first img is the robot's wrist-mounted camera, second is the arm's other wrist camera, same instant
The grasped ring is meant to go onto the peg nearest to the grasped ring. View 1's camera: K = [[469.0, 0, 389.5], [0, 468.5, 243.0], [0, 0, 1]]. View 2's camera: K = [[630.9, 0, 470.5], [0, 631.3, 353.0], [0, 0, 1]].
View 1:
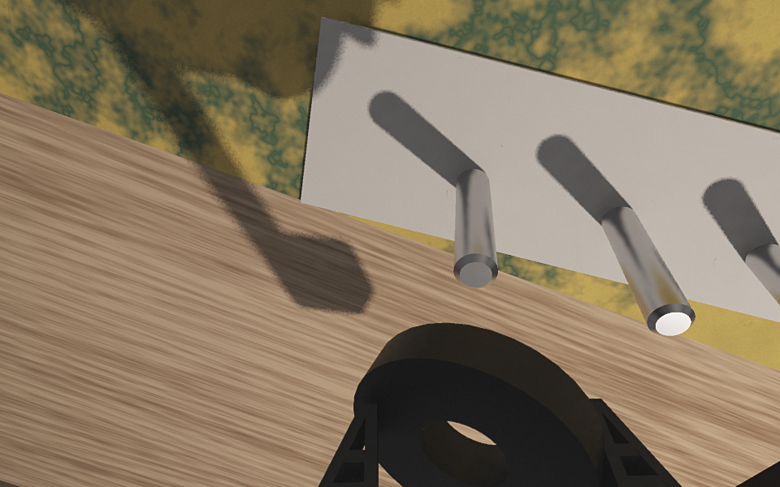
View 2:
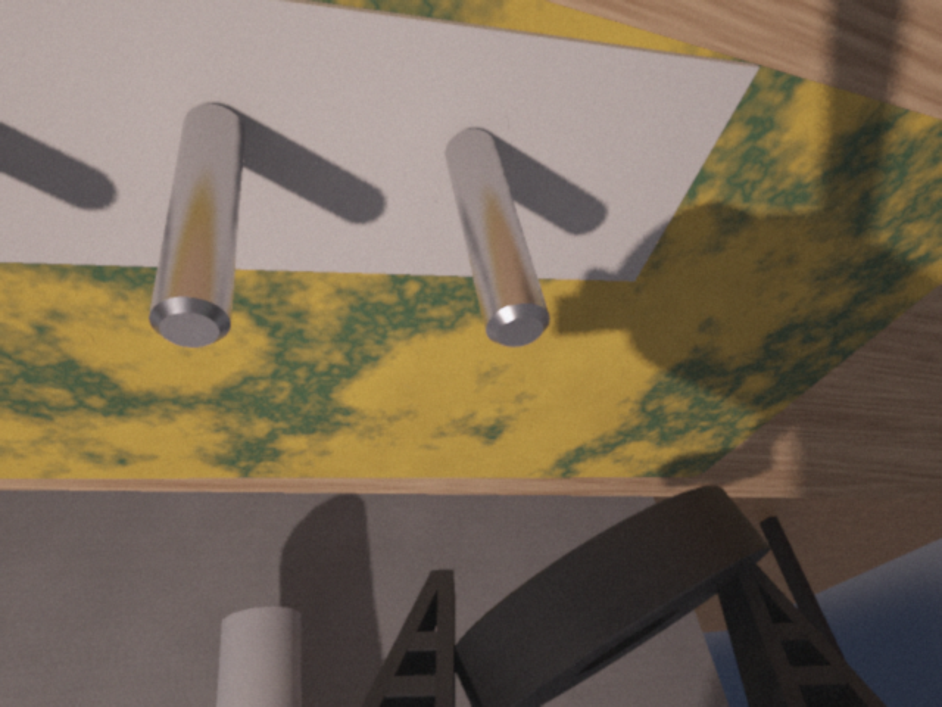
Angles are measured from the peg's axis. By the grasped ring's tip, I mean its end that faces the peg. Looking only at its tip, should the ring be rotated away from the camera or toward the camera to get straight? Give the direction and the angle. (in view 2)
Away from the camera, 5°
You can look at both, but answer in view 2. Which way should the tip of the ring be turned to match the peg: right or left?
Right
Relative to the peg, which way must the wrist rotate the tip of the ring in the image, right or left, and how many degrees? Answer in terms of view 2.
Right, 17 degrees
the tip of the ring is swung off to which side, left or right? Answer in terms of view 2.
left
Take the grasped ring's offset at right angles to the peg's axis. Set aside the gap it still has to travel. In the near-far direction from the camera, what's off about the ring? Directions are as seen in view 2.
It's too far from the camera.
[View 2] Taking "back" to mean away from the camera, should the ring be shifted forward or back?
forward
